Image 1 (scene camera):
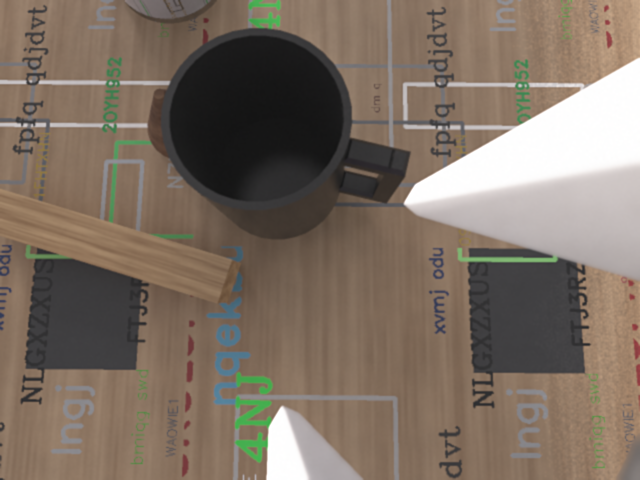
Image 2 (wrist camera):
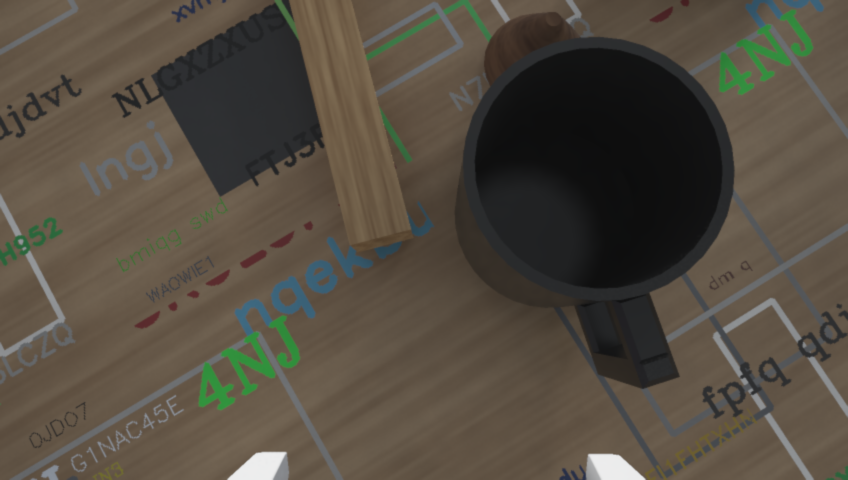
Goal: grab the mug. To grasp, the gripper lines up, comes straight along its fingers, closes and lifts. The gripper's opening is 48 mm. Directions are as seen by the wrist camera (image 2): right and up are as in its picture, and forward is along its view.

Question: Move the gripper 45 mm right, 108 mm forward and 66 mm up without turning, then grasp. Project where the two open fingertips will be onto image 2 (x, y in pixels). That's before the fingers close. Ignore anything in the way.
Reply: [492, 148] and [639, 147]

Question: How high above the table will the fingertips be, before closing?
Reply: 68 mm

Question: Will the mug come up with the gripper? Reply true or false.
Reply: false

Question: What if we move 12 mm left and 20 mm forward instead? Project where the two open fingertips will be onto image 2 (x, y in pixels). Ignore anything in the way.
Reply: [246, 426] and [496, 428]

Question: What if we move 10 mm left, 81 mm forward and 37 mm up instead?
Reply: [313, 235] and [480, 234]
